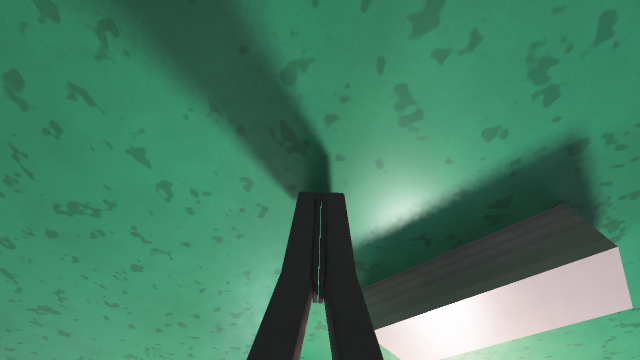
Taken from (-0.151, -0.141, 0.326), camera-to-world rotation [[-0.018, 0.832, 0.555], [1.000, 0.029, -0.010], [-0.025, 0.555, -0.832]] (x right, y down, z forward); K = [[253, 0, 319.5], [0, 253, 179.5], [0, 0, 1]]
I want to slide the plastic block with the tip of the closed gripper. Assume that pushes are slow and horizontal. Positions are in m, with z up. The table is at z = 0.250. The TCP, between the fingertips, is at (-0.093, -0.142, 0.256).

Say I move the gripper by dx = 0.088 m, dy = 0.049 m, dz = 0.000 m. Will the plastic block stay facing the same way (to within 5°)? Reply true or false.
false

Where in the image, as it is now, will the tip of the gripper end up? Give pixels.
(407, 334)

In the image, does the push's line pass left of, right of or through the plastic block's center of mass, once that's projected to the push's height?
Left of it

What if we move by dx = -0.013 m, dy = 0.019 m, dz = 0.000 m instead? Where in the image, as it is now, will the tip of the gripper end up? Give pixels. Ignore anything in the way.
(378, 179)
